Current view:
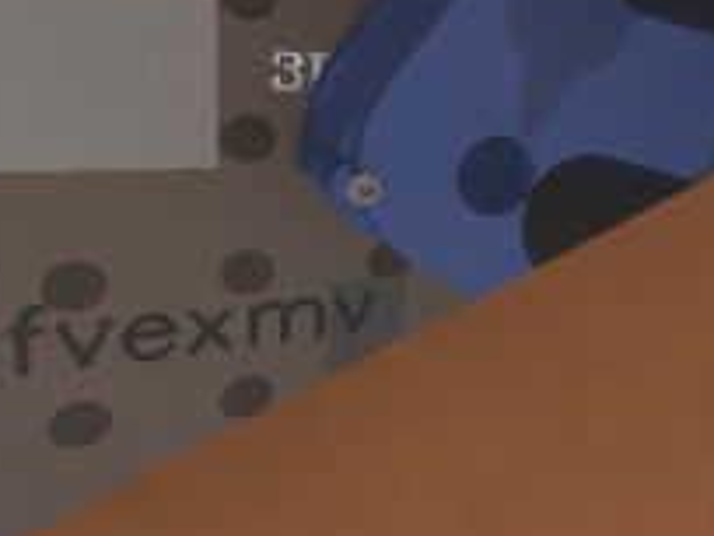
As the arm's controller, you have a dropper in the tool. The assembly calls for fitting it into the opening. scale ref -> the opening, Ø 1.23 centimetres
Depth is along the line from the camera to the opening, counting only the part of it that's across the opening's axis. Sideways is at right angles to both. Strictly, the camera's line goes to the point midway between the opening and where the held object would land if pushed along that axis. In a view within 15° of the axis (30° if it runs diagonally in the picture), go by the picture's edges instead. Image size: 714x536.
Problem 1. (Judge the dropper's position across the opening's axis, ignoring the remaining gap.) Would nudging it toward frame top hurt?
No
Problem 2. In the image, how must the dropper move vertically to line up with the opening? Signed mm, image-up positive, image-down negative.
+1.2 mm
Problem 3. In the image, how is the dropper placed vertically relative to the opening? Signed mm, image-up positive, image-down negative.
-1.2 mm
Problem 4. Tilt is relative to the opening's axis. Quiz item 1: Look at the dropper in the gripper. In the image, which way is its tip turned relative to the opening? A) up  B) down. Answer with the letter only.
B
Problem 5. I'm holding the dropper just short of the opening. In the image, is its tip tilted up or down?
Down
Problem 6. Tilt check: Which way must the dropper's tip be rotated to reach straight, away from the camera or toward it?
The tip must be rotated 7° toward the camera.
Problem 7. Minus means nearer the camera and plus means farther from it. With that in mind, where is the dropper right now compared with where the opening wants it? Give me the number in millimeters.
+0.9 mm
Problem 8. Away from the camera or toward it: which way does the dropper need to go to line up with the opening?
toward
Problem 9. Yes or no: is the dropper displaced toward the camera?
No
